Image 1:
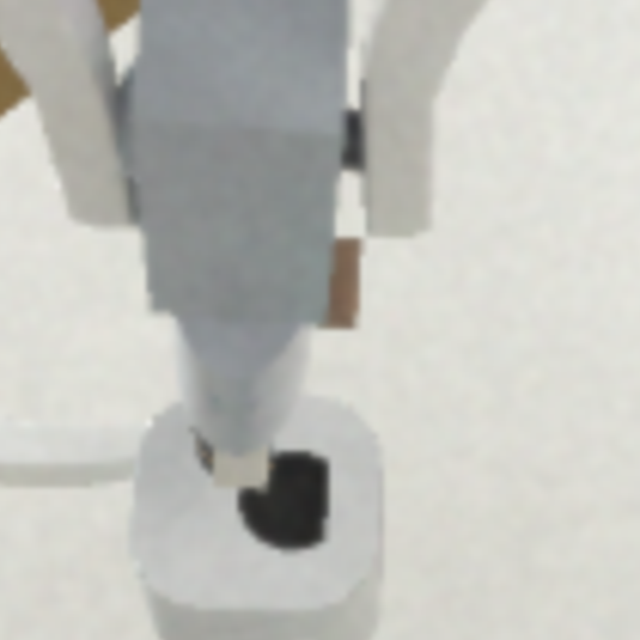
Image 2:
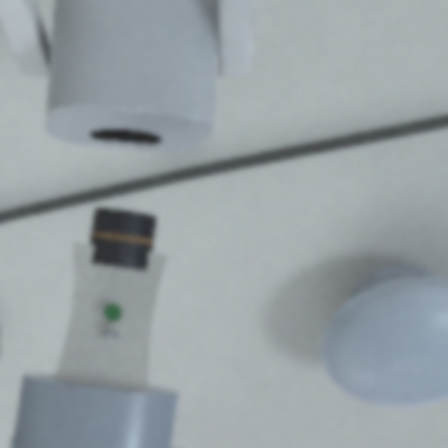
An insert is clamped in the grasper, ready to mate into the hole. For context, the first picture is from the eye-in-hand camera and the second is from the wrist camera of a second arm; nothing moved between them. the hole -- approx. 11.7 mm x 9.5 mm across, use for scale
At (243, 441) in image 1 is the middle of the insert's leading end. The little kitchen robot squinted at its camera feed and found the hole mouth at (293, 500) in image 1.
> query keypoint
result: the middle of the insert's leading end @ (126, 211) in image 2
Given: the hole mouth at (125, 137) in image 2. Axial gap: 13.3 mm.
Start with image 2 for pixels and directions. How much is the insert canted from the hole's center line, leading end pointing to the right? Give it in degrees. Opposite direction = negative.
4

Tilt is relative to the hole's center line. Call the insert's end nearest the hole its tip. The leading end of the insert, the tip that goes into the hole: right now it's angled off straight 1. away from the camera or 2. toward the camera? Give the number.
2

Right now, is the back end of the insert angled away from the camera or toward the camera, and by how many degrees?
Away from the camera, 5 degrees

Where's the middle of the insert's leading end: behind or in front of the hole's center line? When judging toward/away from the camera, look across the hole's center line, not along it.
In front

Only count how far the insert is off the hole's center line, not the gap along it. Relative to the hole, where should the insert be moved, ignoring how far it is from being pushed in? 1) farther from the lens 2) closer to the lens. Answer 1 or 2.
1
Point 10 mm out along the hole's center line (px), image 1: (288, 461)
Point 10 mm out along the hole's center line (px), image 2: (122, 196)
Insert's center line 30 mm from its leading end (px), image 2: (99, 398)
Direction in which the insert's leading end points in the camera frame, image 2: [0.13, -0.99, 0.06]
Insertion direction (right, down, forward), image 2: [0.05, -0.99, 0.13]
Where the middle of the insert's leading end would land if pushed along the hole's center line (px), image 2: (131, 131)
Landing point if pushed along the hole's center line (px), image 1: (253, 494)
